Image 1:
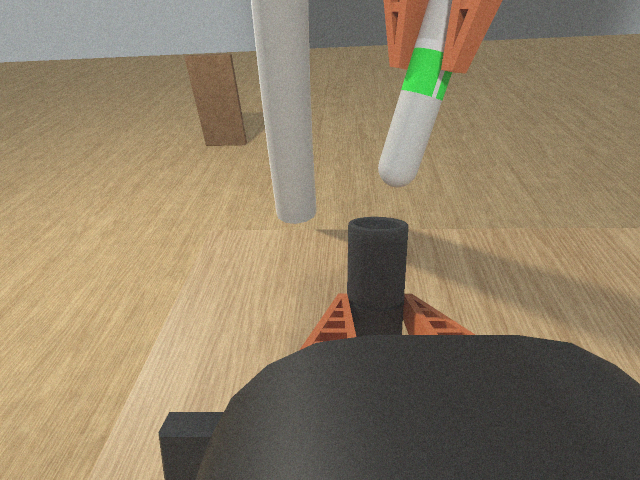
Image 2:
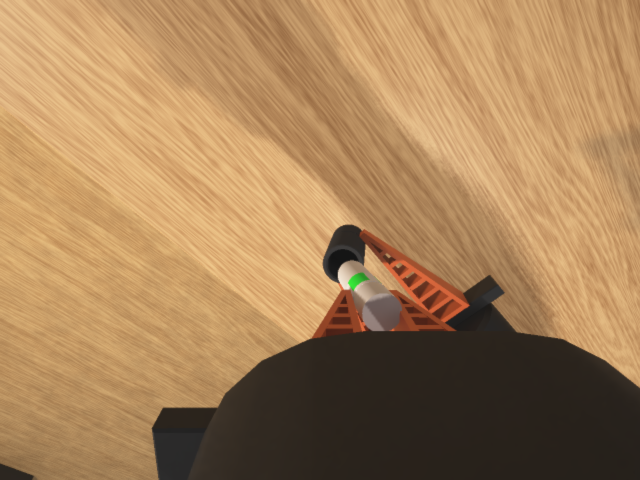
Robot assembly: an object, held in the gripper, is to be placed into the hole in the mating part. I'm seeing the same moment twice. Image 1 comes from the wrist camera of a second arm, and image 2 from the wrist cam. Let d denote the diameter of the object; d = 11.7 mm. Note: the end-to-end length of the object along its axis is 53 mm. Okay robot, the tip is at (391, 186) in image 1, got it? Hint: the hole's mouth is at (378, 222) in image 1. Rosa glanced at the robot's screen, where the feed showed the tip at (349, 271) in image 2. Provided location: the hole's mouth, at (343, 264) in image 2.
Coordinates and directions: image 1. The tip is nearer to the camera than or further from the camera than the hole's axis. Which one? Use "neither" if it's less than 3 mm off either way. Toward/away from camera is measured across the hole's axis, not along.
neither
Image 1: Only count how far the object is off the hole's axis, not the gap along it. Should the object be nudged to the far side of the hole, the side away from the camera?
Yes
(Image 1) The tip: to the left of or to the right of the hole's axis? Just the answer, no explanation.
right
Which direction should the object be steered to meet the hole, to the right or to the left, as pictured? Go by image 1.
It should be steered to the left.
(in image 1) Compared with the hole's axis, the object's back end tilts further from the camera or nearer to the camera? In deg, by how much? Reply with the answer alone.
1 degree nearer
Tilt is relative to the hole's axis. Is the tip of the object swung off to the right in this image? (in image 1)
No.
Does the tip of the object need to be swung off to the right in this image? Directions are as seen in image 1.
Yes.
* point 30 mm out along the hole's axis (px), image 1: (382, 122)
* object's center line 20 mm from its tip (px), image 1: (414, 118)
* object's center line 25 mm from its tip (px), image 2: (362, 287)
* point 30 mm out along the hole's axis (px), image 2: (336, 290)
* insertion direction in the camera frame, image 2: [0.13, -0.26, 0.96]
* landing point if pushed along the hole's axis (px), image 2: (351, 262)
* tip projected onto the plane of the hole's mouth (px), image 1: (390, 224)
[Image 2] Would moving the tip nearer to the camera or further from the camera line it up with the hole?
further
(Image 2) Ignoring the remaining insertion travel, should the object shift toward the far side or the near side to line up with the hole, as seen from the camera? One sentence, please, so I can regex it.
It should shift toward the far side.
